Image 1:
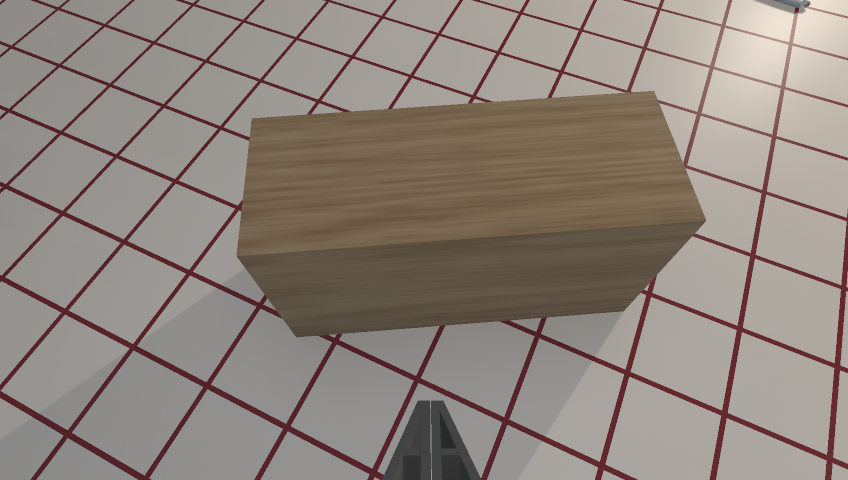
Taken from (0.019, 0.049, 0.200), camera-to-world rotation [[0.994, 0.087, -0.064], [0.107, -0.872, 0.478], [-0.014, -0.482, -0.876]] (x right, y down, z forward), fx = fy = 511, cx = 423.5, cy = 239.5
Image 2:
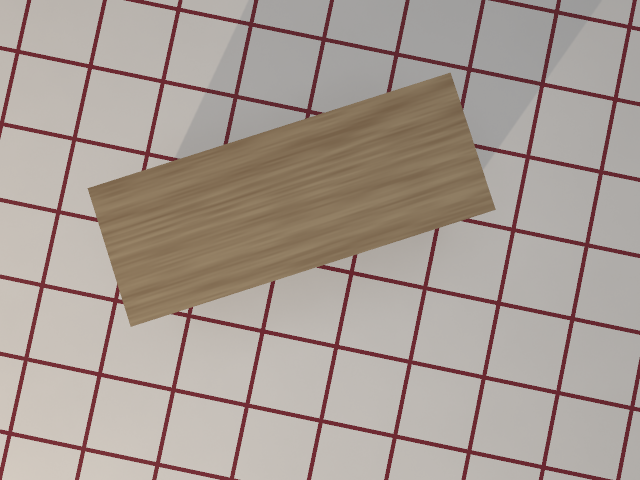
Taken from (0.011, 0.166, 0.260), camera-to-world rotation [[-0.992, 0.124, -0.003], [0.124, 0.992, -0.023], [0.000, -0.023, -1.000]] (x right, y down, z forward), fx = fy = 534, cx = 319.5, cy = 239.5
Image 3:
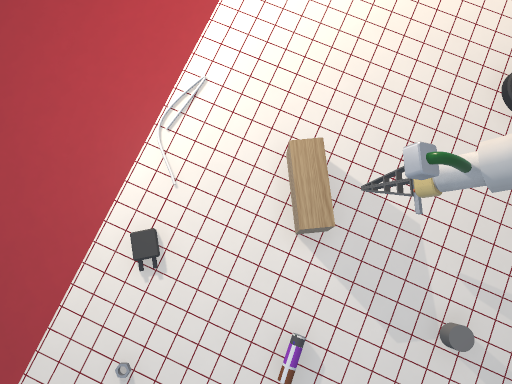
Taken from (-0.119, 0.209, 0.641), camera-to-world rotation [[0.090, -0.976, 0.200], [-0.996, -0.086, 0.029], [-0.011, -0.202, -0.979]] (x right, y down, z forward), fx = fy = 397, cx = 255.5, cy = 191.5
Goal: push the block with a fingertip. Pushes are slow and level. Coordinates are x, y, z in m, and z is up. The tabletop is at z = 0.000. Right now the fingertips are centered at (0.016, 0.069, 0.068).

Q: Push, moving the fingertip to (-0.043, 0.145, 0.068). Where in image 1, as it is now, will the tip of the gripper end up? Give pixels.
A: (271, 161)

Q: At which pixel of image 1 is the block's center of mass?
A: (458, 225)

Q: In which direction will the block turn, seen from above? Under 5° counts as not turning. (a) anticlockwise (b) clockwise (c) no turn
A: b
